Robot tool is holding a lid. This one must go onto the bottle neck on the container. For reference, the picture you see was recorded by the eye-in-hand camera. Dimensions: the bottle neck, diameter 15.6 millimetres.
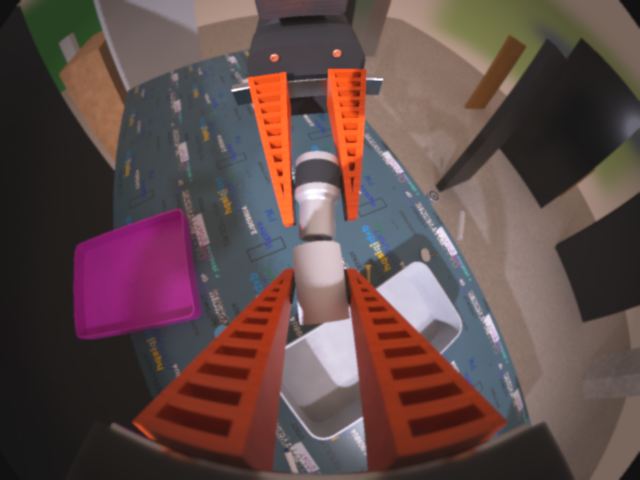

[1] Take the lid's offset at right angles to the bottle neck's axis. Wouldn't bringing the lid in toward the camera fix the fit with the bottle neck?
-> Yes

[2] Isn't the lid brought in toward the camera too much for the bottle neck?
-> No

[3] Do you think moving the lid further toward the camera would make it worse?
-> No

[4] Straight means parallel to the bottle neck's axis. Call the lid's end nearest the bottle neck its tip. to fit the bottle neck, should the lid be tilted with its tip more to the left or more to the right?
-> right

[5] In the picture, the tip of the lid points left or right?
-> left

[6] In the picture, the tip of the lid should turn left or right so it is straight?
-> right

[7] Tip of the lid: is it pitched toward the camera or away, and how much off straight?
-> Away, 3°

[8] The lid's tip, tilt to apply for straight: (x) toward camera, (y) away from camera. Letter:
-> x

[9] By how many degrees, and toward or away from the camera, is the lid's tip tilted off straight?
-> 3 degrees, away from the camera.
